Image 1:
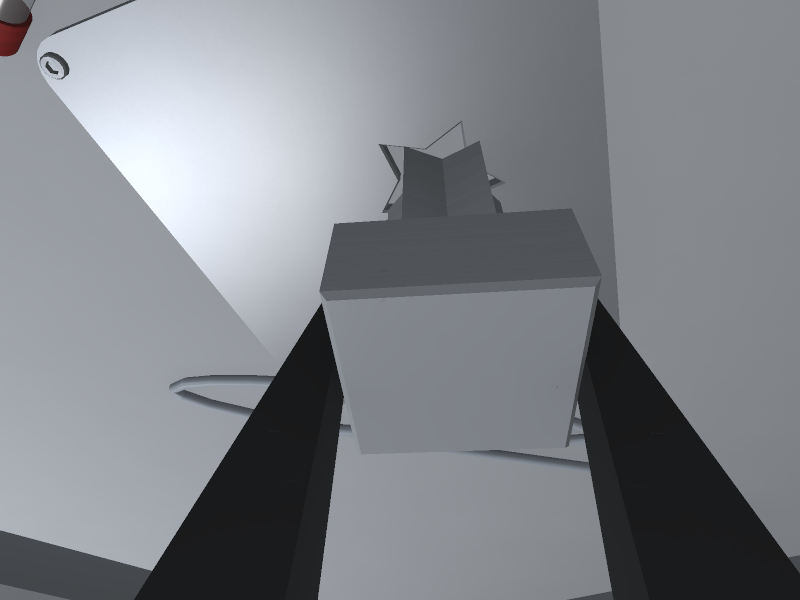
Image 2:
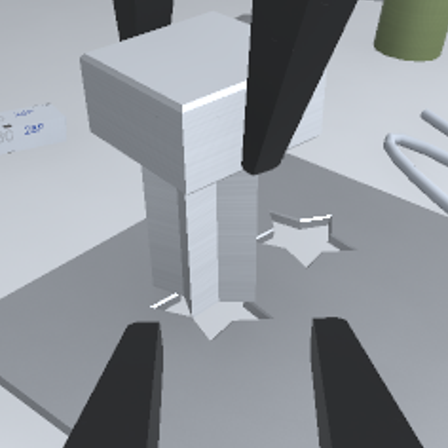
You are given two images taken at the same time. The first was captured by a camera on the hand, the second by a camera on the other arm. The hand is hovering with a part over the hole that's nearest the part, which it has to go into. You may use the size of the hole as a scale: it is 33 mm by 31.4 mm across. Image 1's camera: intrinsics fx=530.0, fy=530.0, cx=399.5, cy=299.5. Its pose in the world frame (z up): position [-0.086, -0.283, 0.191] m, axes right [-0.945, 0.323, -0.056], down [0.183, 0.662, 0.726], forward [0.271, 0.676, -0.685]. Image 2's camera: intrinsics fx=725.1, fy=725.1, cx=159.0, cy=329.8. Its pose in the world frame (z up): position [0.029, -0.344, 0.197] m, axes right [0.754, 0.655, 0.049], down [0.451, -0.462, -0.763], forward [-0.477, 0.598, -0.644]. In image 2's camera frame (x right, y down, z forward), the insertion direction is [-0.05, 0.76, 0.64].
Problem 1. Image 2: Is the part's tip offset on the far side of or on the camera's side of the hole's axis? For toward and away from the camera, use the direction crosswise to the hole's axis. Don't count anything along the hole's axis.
far side
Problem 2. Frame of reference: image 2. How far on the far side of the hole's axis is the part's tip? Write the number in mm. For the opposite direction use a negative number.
1.0
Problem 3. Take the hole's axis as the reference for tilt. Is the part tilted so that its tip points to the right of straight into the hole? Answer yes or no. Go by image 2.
yes
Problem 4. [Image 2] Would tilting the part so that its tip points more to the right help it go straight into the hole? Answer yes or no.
no
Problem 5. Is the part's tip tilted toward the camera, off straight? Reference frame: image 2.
No.
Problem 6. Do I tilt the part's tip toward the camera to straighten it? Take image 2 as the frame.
Yes.
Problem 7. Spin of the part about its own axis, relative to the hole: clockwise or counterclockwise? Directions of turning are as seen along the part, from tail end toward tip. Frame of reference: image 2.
clockwise
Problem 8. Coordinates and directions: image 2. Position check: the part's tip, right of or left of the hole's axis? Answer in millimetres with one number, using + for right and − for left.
-1.9
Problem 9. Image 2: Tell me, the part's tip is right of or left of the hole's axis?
left
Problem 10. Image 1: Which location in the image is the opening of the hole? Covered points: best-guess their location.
[436, 181]
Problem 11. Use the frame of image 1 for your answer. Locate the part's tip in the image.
[443, 189]
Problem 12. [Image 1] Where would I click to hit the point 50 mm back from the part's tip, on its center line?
[454, 318]
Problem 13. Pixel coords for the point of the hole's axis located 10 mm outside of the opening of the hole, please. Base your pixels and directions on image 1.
[435, 204]
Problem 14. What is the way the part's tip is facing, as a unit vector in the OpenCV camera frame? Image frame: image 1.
[0.02, -0.64, 0.77]
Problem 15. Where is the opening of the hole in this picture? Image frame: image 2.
[212, 300]
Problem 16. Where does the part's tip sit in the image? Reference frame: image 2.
[208, 283]
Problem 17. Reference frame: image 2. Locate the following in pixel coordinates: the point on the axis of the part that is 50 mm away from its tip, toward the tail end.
[202, 118]
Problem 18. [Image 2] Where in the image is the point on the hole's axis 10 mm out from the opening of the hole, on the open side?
[216, 272]
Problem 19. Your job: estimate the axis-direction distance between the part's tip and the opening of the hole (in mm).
5.0 mm
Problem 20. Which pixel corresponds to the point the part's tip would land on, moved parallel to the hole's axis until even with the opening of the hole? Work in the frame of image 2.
[206, 297]
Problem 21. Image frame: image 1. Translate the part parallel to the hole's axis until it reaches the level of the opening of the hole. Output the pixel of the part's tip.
[443, 178]
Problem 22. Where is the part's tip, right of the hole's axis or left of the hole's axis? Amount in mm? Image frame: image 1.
right, 2.0 mm
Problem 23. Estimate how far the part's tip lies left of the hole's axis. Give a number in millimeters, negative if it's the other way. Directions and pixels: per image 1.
-2.0
